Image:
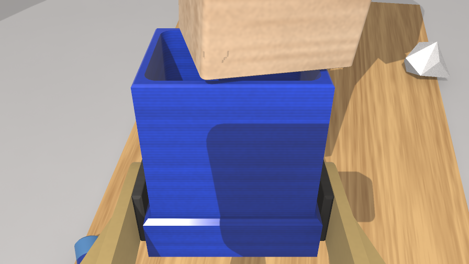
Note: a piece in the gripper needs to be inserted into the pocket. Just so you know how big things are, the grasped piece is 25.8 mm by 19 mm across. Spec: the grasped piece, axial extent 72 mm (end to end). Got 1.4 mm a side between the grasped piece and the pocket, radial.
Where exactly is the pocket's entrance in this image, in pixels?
(232,52)
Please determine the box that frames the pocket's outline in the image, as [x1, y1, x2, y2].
[141, 30, 323, 80]
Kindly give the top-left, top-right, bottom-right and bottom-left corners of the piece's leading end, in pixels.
(177,25), (306,18), (354,67), (201,81)
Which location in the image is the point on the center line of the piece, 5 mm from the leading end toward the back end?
(265,17)
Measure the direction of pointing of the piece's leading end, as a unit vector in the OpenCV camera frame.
[-0.08, 0.77, 0.63]
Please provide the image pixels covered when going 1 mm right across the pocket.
5.6
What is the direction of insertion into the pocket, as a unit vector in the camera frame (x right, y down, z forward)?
[0.00, 0.82, 0.57]
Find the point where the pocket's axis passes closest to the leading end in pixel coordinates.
(232,41)
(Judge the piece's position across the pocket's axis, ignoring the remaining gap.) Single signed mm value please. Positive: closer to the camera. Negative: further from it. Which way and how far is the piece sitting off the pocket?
1.3
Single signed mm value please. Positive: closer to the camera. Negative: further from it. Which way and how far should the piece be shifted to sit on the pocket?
-1.3
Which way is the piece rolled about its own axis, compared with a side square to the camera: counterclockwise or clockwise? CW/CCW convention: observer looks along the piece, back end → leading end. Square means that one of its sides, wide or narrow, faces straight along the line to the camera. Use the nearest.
Counterclockwise
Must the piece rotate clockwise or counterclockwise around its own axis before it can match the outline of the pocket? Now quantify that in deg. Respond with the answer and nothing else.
Clockwise, 17°
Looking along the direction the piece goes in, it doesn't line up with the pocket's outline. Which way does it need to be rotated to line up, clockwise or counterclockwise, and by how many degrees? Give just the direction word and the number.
clockwise 17
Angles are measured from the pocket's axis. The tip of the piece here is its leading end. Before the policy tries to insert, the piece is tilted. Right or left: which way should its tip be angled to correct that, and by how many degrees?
Right, 5 degrees
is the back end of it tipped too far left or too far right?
right
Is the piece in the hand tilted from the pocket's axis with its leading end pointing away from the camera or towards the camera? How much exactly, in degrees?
Away, 5°
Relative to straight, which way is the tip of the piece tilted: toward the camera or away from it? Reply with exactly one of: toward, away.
away
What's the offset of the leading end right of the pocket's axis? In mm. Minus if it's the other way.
5.1
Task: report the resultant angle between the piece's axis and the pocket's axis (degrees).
7°
